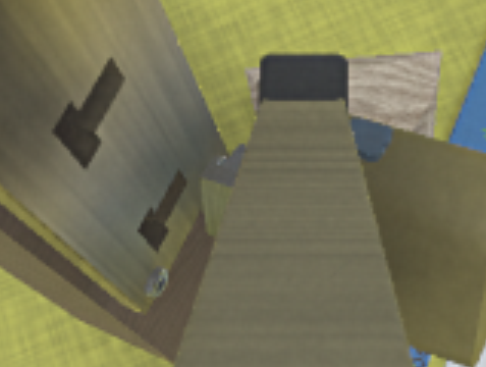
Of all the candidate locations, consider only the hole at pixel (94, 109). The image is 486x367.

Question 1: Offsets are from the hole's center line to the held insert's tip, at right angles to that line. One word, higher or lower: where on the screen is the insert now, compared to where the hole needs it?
lower
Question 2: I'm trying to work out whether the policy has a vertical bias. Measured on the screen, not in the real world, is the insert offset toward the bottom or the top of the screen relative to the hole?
Bottom
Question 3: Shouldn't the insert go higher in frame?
Yes
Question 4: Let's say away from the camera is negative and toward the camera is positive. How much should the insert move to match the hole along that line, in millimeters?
+17.7 mm
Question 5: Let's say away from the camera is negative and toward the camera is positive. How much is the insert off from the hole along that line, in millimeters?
-17.7 mm
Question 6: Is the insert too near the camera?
No
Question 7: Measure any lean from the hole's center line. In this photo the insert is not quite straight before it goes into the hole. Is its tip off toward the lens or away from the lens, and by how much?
Away from the lens, 6°
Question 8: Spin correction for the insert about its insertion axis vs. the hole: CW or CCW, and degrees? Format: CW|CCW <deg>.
CCW 25
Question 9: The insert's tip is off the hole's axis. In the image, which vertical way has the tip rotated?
Down
